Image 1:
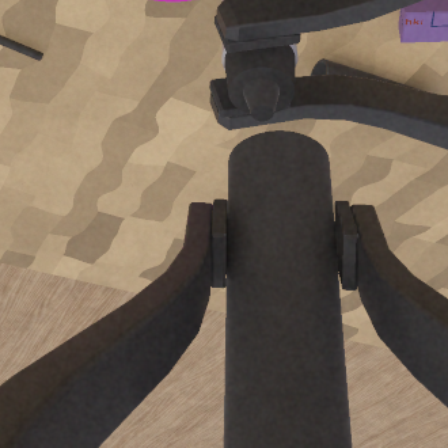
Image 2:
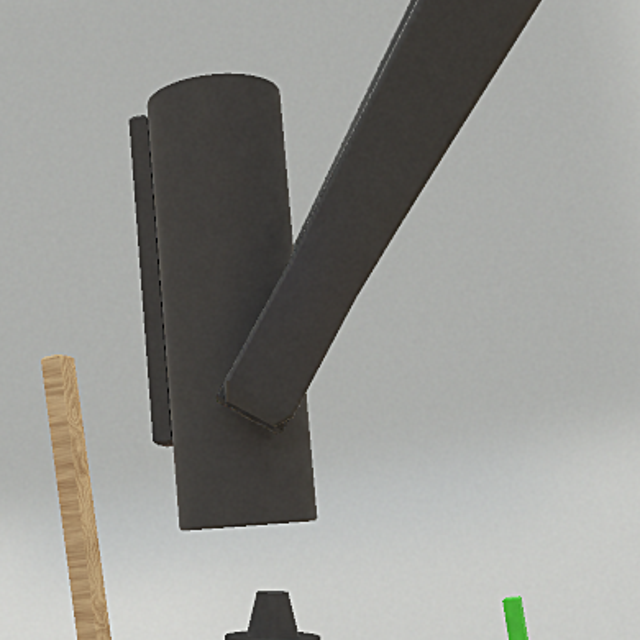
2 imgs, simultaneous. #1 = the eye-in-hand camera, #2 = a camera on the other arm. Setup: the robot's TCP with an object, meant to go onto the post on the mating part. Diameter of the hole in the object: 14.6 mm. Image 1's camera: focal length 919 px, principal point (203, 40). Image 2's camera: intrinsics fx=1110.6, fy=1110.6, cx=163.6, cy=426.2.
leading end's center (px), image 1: (278, 161)
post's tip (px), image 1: (262, 113)
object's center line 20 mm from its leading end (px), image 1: (281, 261)
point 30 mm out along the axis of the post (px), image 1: (269, 249)
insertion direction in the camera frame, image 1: [0.01, -0.65, 0.76]
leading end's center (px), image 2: (248, 525)
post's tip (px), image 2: (272, 591)
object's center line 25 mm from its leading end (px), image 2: (232, 333)
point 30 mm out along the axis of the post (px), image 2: (271, 362)
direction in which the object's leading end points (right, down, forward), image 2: [0.08, 0.99, -0.09]
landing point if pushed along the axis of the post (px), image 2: (248, 593)
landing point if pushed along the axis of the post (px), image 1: (276, 126)
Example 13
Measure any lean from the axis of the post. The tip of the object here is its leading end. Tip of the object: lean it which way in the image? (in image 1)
Left
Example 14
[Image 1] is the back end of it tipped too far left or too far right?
left
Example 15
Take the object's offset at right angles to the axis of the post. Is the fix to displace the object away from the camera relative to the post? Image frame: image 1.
No
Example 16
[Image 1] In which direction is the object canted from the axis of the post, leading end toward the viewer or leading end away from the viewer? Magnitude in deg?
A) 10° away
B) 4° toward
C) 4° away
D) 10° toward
B
